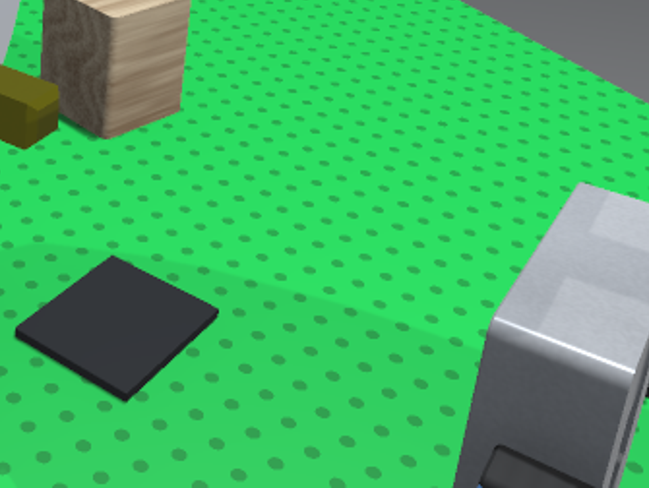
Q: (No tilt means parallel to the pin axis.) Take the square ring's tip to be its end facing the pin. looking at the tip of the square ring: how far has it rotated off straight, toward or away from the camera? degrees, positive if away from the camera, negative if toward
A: +2°

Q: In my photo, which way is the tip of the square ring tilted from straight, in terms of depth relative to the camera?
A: Away from the camera

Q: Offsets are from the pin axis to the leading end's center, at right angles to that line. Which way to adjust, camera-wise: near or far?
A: Near.

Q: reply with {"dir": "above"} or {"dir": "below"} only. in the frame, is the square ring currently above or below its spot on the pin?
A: {"dir": "below"}

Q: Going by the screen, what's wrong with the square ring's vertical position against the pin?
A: It's low

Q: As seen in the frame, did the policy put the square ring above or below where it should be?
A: Below
